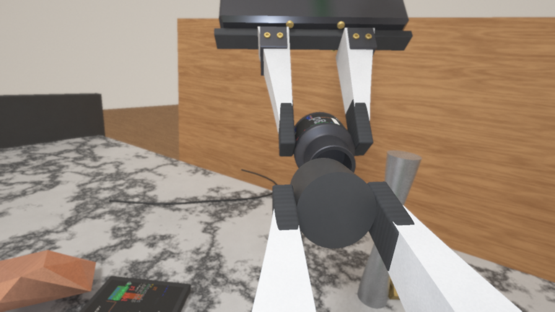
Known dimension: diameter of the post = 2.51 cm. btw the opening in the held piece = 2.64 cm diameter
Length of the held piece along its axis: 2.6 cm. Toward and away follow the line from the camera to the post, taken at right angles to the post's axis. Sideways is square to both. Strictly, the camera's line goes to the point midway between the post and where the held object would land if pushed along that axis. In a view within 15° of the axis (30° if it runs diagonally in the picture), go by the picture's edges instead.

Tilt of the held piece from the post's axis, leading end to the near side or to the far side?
far side
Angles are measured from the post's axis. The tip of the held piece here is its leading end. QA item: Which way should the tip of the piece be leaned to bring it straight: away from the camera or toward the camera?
The tip should be leaned 12° toward the camera.
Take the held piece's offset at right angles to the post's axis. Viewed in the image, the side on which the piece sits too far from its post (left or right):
Left
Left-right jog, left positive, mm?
-8 mm
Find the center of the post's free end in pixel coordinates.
(331, 168)
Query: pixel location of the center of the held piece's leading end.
(321, 189)
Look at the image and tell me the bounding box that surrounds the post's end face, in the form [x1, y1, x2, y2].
[308, 146, 355, 188]
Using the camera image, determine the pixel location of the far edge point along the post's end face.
(339, 186)
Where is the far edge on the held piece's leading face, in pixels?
(334, 217)
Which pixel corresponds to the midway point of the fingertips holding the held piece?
(328, 201)
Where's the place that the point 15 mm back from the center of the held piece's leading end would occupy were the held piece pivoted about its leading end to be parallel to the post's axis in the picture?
(328, 209)
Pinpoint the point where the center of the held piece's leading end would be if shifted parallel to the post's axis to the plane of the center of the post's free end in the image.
(315, 171)
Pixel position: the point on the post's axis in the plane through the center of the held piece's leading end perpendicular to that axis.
(340, 186)
